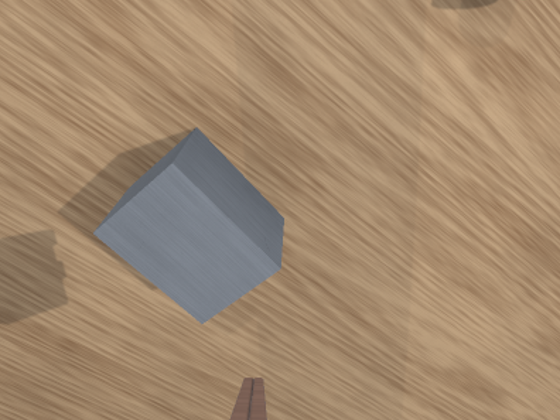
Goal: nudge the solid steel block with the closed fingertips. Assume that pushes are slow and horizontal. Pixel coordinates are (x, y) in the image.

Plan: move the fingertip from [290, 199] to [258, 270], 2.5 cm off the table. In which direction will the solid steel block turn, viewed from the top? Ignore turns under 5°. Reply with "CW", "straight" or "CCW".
CW

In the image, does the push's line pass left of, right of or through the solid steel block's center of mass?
Right of it
